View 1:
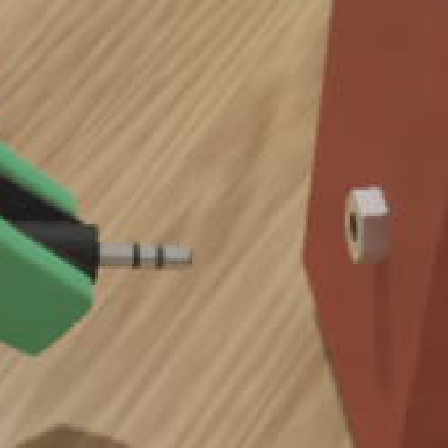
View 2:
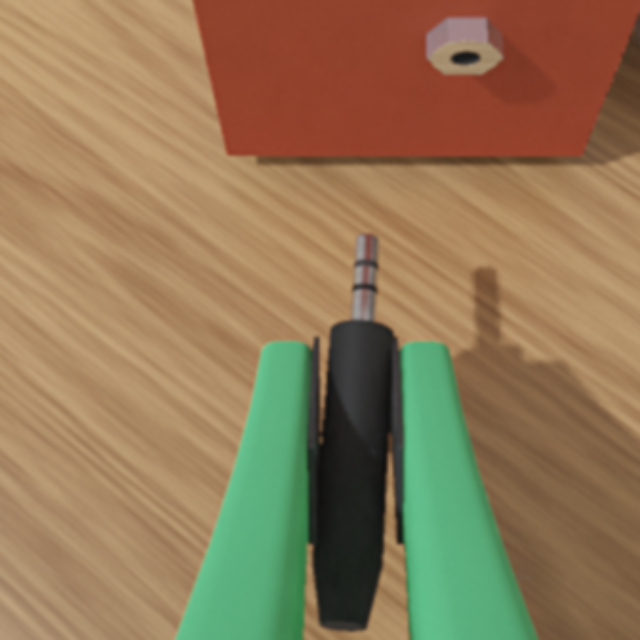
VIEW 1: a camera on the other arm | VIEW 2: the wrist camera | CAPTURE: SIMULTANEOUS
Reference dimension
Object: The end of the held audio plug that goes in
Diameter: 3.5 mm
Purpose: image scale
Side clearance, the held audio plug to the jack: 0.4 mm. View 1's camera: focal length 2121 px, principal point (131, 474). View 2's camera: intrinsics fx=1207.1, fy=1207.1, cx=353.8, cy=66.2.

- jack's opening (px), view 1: (354, 227)
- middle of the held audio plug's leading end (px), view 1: (190, 258)
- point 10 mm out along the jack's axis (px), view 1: (282, 233)
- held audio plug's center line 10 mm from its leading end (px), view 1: (122, 255)
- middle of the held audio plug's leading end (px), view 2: (368, 237)
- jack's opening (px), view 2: (465, 58)
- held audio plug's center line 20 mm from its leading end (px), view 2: (359, 376)
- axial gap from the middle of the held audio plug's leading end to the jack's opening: 0.0196 m
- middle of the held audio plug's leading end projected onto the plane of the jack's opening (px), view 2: (367, 110)
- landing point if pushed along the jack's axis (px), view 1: (322, 247)
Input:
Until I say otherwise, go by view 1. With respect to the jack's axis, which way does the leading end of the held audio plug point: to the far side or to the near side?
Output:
far side
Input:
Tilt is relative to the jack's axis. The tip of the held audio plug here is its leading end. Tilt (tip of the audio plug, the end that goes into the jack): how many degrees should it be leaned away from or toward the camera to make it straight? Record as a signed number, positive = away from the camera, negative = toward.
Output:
-2°
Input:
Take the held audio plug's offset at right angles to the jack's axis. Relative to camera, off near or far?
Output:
Far
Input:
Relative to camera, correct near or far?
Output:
Near
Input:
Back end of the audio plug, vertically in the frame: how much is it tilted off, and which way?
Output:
7°, up
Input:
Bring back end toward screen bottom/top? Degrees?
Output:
Toward screen bottom, 7°
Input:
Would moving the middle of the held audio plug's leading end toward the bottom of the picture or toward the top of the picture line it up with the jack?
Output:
up
